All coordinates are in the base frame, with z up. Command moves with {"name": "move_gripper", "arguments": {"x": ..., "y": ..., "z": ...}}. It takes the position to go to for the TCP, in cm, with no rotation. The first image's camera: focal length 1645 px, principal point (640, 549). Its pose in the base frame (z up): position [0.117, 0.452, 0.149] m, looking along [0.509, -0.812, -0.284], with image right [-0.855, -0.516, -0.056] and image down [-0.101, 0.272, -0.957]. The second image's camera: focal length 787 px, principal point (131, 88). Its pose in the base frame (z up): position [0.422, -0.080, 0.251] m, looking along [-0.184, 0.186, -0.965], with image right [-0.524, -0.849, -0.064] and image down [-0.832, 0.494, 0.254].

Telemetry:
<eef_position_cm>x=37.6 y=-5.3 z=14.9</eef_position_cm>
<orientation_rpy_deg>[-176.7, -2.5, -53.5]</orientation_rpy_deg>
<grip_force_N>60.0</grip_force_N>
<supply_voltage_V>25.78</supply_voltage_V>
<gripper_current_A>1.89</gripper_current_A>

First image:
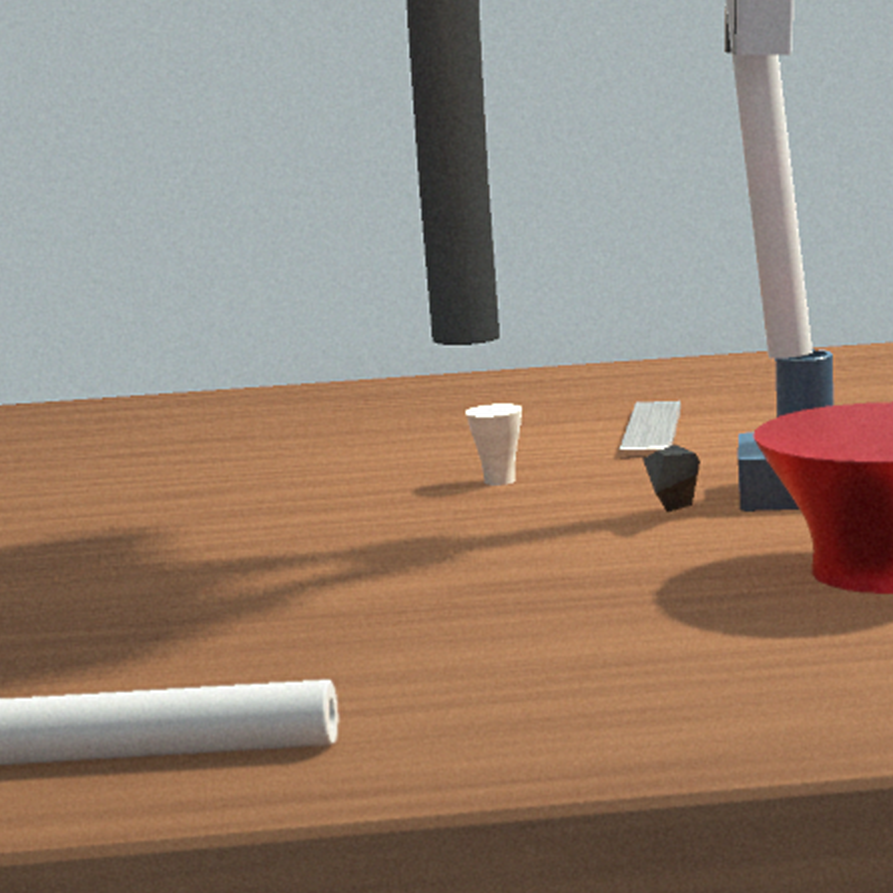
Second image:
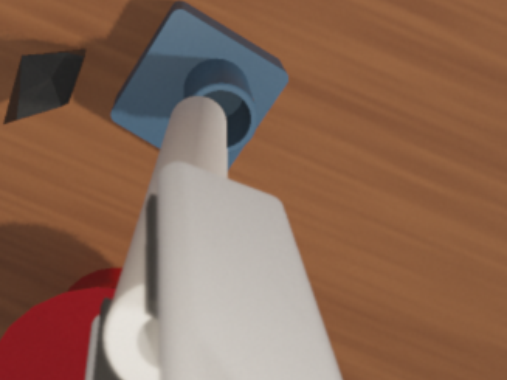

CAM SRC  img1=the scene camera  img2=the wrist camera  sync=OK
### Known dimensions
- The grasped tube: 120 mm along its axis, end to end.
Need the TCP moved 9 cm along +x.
{"name": "move_gripper", "arguments": {"x": 46.6, "y": -5.3, "z": 14.9}}

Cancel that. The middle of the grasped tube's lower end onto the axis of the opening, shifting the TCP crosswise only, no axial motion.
{"name": "move_gripper", "arguments": {"x": 37.4, "y": -5.9, "z": 14.9}}
